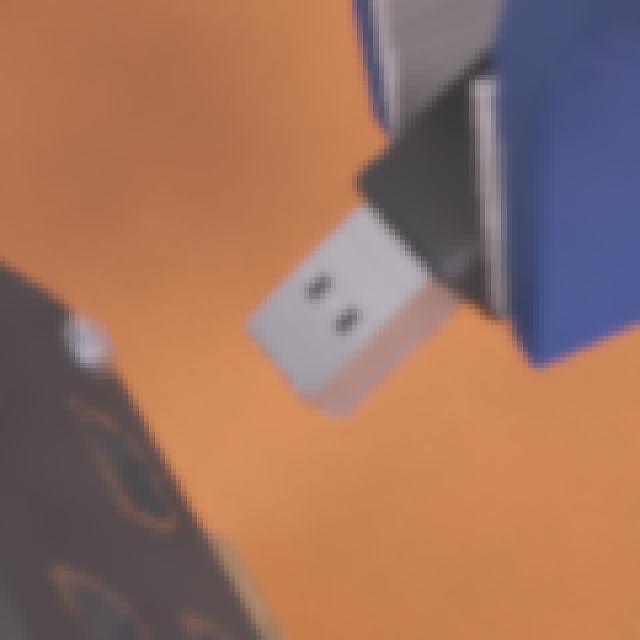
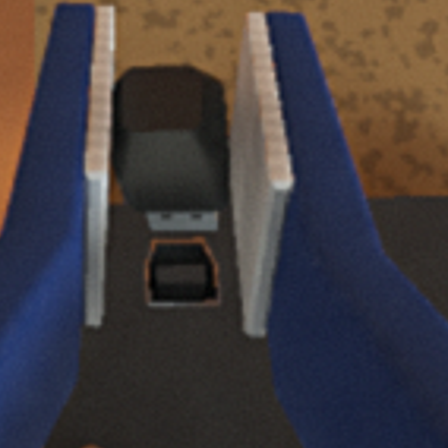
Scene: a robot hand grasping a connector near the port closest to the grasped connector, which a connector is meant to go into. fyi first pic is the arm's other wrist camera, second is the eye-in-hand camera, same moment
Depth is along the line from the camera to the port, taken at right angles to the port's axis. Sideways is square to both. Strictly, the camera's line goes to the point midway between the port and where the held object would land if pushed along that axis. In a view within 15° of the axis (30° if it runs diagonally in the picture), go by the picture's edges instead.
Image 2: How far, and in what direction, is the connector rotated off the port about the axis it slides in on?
5 degrees clockwise

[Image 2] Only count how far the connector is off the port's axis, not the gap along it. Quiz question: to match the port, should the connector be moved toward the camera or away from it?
Toward it

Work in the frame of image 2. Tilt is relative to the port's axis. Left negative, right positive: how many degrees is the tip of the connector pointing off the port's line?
7°

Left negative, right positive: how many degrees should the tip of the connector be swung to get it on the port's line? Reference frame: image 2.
-7°

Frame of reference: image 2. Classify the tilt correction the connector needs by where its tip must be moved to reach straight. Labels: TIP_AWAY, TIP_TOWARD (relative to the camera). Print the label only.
TIP_TOWARD

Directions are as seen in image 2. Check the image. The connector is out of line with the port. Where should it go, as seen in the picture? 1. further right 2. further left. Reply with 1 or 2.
1
